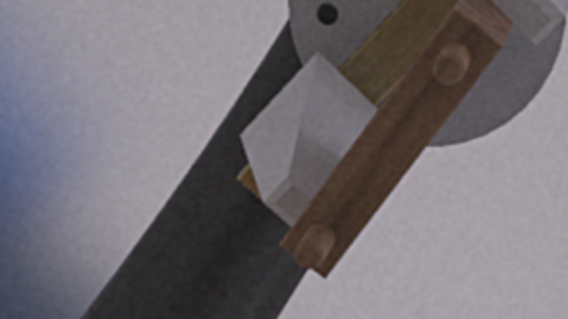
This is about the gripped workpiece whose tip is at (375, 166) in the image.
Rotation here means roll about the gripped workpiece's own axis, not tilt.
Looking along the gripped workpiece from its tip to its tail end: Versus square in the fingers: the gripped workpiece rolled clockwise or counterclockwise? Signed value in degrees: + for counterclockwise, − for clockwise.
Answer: +7.6
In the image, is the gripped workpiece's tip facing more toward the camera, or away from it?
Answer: toward
